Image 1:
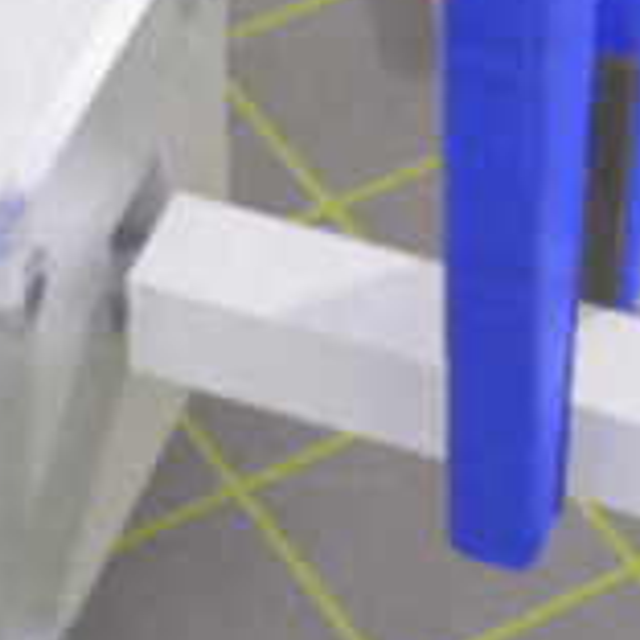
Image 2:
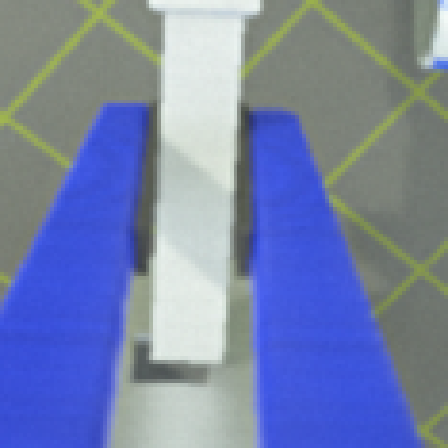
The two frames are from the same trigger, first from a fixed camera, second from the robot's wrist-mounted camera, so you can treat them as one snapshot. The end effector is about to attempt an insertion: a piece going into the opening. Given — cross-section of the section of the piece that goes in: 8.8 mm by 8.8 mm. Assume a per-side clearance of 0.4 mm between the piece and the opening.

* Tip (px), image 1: [153, 280]
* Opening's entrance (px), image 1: [140, 238]
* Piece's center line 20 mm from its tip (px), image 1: [430, 358]
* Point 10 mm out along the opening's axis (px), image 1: [277, 275]
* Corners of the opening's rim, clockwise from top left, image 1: [165, 141], [167, 239], [115, 334], [112, 236]
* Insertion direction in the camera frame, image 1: [-0.93, -0.22, 0.28]
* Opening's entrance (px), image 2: [171, 358]
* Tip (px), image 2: [188, 340]
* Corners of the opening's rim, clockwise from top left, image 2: [136, 336], [209, 338], [208, 382], [130, 380]
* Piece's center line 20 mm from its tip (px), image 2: [195, 201]
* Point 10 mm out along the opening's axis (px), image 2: [174, 290]
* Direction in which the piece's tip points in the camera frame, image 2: [-0.08, 0.94, 0.34]
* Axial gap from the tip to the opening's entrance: 1.7 mm
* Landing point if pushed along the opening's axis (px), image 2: [188, 352]
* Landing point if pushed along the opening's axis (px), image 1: [129, 273]
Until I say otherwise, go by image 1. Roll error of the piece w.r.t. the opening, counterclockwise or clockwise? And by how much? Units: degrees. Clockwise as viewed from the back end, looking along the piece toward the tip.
1 degree clockwise
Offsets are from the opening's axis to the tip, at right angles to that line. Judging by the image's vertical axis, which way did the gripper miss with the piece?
Down
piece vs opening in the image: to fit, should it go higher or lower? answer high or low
high
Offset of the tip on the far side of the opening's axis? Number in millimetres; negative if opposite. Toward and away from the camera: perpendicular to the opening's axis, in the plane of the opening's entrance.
-0.2
